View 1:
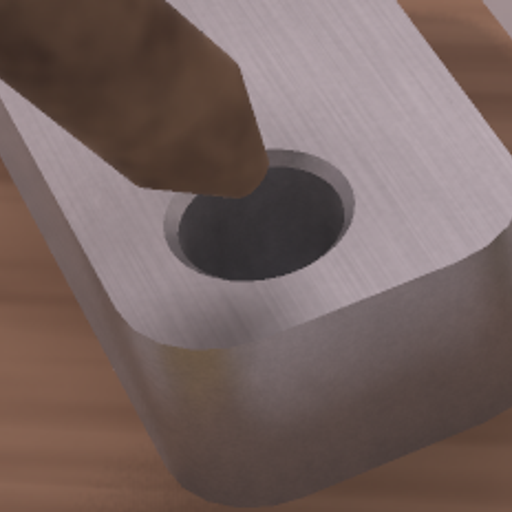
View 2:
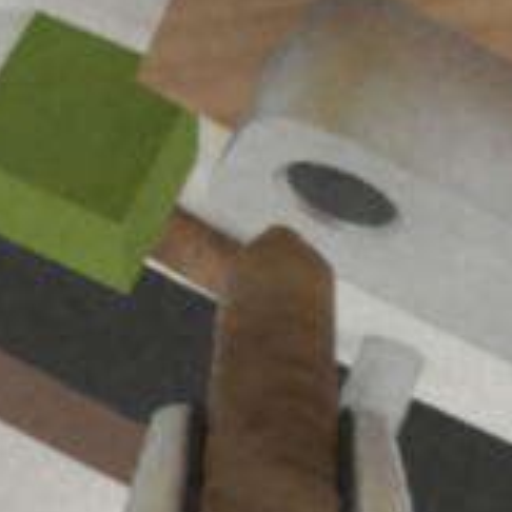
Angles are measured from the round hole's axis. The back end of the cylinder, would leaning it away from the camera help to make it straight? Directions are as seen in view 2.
Yes
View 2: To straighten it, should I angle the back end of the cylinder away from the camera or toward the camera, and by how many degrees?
Away from the camera, 29 degrees
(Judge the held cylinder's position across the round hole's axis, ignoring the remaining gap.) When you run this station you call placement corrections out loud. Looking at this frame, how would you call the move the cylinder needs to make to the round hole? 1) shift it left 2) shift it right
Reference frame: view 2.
2
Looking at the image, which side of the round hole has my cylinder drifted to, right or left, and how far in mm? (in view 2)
Left, 5 mm
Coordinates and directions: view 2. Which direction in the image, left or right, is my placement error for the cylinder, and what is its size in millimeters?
Left, 5 mm
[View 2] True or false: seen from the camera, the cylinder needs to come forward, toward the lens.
False
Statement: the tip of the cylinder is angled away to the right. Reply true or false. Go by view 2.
false
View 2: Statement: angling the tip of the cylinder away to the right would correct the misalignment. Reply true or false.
true
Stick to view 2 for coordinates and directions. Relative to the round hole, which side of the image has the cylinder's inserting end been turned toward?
Left
